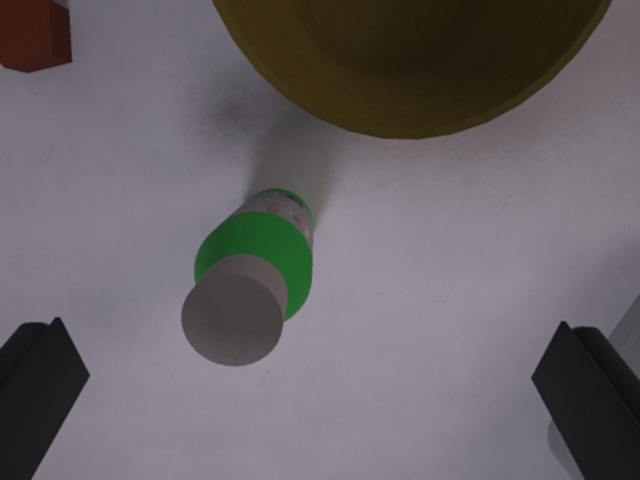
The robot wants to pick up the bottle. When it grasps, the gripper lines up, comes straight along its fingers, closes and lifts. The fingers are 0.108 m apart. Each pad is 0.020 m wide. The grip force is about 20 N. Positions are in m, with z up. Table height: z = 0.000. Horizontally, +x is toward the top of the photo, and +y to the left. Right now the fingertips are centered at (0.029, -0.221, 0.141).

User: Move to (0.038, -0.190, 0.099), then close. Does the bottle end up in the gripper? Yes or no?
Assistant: Yes

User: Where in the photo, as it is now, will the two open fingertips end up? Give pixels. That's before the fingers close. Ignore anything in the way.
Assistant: (51, 258) and (381, 261)
